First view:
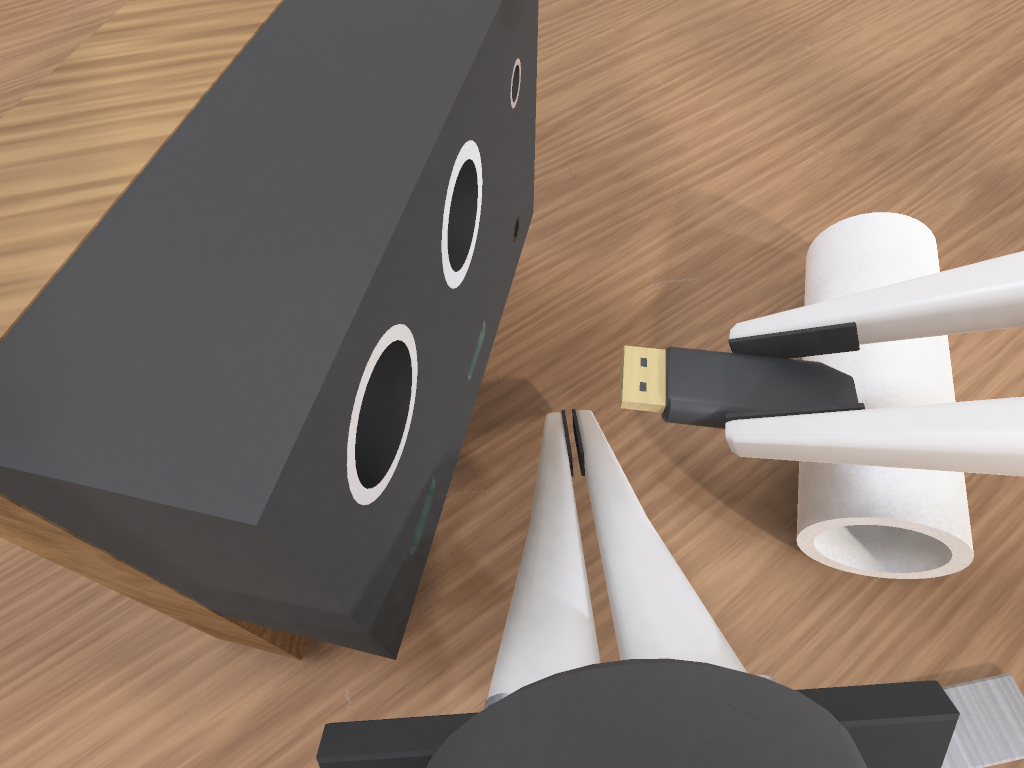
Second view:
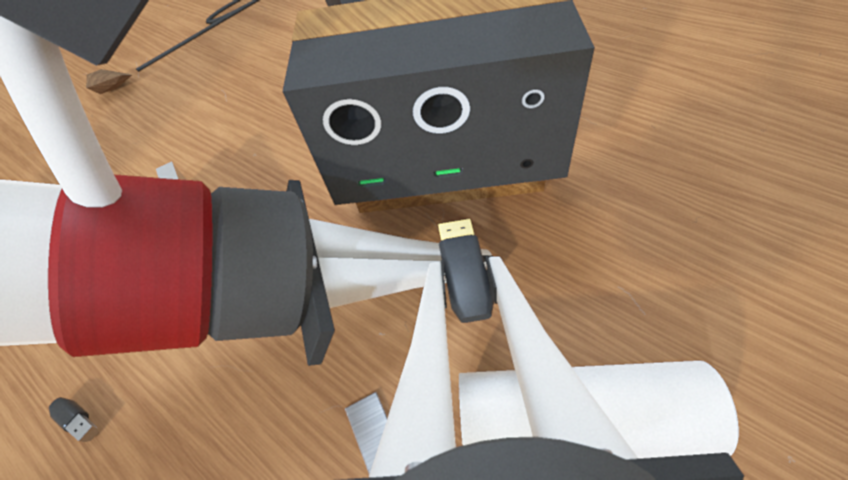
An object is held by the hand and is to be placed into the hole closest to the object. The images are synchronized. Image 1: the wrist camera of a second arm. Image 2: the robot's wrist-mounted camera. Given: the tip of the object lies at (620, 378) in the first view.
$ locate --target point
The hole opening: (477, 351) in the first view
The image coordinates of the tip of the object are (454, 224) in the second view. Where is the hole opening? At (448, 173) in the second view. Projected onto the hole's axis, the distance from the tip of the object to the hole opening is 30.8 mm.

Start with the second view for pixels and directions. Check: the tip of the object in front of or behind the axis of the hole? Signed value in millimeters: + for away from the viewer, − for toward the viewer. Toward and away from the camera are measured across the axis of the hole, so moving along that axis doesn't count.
+0.1

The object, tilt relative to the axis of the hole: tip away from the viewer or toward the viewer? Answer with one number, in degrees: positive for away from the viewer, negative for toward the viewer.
0.0

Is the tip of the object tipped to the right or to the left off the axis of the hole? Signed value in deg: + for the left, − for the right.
+5.3

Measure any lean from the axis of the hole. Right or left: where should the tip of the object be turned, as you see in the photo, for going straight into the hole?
right
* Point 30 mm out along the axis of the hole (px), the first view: (616, 377)
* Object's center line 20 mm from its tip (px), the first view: (719, 389)
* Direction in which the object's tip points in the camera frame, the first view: [-0.99, -0.11, 0.08]
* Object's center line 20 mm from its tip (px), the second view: (462, 261)
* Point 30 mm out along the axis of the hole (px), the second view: (453, 222)
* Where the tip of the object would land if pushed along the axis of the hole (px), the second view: (448, 173)
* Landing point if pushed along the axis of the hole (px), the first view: (477, 351)

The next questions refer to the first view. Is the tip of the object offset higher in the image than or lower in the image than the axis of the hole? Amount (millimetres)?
0.0 mm
